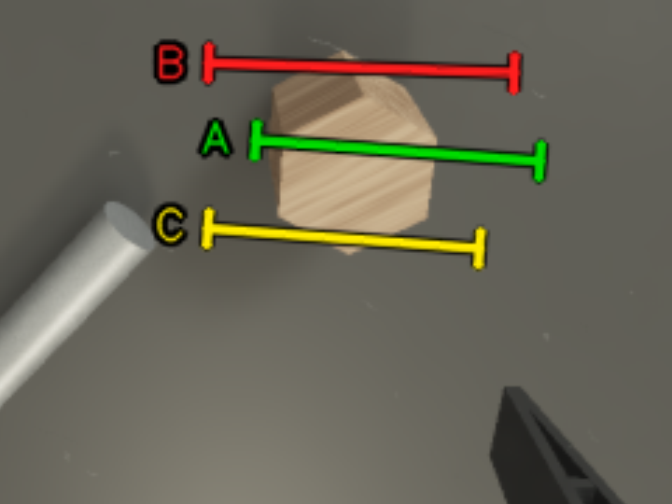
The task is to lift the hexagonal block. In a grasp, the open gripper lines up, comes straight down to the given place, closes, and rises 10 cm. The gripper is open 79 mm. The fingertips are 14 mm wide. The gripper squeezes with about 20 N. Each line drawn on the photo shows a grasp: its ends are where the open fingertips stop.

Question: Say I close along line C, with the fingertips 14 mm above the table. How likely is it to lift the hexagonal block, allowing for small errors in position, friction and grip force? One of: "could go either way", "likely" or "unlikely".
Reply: unlikely
